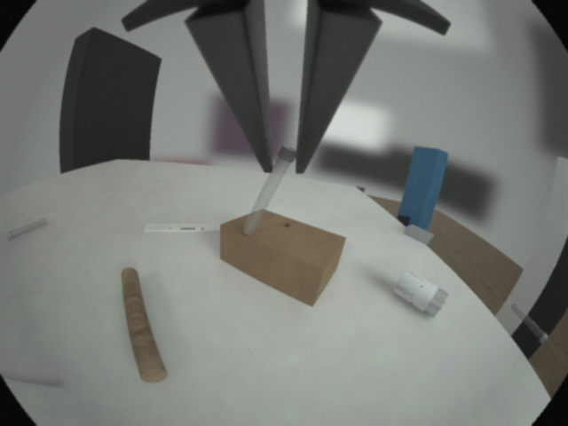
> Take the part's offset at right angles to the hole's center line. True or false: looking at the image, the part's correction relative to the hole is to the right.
True

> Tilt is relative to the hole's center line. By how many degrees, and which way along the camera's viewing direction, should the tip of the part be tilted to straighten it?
11° toward the camera

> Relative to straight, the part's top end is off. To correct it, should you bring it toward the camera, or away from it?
away

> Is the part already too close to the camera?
Yes

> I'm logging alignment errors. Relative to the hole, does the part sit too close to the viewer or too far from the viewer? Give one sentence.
It sits too close to the viewer.

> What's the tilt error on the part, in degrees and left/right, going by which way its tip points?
18° left

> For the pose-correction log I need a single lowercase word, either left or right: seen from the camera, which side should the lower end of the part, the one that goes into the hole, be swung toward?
right

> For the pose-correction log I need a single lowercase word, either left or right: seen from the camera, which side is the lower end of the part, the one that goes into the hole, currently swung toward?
left
